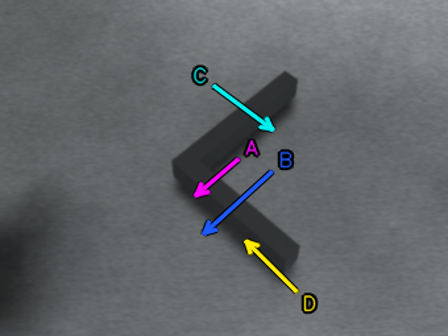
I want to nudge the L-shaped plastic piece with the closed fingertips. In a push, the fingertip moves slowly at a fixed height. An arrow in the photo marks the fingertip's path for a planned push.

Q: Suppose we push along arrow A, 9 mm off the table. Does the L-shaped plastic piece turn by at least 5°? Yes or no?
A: No
